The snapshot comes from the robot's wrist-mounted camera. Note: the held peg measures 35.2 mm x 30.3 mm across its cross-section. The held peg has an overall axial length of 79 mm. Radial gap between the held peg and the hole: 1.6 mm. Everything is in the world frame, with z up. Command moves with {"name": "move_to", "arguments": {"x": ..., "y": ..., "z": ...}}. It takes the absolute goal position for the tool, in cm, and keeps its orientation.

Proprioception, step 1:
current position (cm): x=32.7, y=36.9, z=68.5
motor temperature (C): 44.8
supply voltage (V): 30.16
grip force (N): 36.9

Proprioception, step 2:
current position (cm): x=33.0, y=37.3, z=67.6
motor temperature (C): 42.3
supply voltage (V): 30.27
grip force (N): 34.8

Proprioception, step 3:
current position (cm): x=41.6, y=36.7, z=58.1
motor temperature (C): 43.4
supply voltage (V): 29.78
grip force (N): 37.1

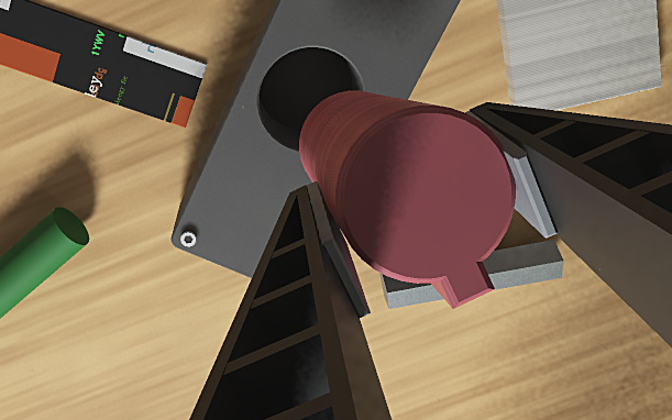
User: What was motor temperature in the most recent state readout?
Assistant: 43.4 C
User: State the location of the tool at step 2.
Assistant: x=33.0, y=37.3, z=67.6
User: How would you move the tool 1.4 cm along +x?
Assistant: {"name": "move_to", "arguments": {"x": 43.0, "y": 36.7, "z": 58.1}}
